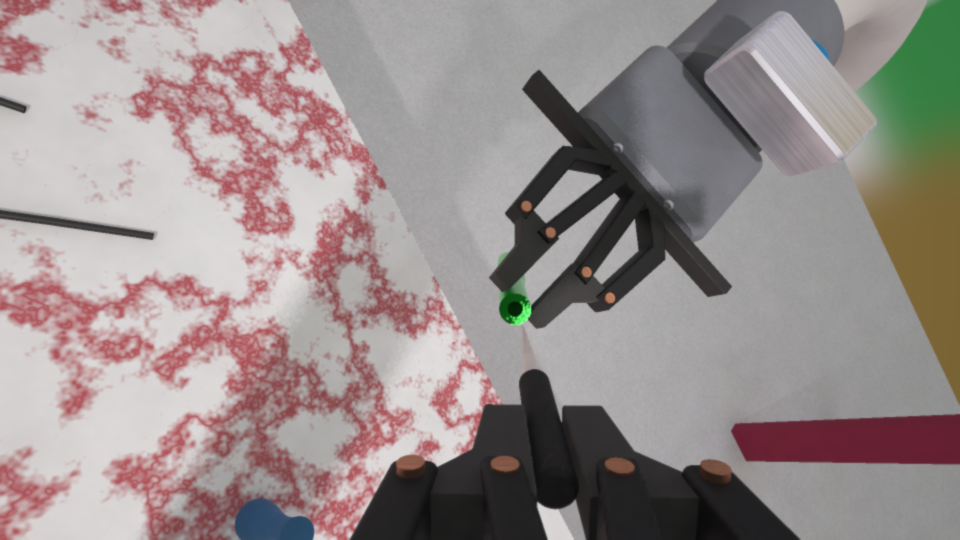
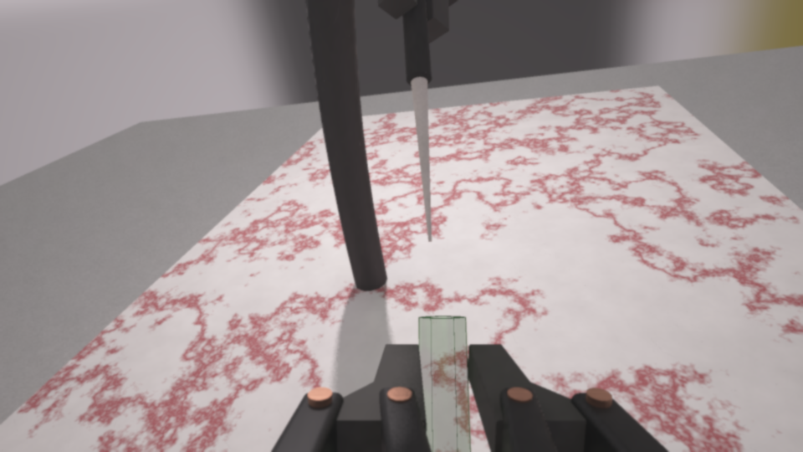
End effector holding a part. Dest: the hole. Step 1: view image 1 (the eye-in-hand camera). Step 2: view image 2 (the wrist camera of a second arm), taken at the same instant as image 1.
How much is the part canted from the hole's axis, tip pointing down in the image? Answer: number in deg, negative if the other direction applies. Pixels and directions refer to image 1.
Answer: -3
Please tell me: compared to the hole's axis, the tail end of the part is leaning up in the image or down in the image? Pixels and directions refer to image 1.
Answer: Down
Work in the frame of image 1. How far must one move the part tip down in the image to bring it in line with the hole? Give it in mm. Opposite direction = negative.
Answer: -2
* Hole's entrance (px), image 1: (515, 309)
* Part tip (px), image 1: (522, 326)
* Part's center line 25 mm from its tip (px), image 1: (527, 349)
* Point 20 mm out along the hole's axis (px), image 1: (516, 320)
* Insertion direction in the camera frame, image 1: [0.04, -0.13, 0.99]
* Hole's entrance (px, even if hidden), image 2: (442, 317)
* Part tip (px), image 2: (430, 241)
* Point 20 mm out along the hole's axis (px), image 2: (440, 244)
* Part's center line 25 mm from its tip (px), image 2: (424, 159)
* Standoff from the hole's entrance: 21 mm
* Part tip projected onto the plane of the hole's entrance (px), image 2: (431, 317)
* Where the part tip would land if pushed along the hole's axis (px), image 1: (520, 314)
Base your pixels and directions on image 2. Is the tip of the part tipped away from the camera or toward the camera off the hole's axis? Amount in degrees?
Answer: Toward, 1 deg
